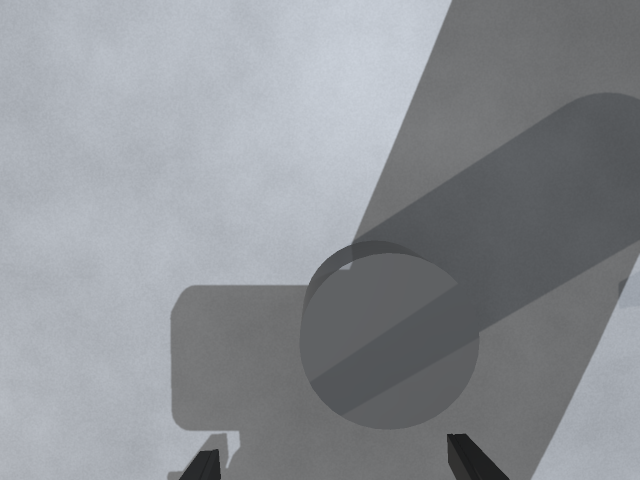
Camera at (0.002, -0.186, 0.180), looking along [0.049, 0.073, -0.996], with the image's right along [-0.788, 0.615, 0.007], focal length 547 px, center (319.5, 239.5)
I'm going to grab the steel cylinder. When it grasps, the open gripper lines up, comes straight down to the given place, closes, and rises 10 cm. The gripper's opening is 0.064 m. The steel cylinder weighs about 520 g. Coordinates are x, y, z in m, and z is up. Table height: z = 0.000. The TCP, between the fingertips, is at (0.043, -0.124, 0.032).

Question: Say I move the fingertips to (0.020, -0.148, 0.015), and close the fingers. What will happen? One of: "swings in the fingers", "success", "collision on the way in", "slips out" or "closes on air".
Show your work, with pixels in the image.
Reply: Open fingertips: (239, 332) and (447, 318)
Their height above the table: 0.015 m
Way in: a finger hits the steel cylinder at (471, 322).
Answer: collision on the way in

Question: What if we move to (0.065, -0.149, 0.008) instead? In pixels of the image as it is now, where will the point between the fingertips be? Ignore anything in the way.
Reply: (231, 403)

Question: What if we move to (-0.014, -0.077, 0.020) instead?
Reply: (576, 444)

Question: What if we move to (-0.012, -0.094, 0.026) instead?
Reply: (550, 413)

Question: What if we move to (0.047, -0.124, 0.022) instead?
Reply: (324, 447)
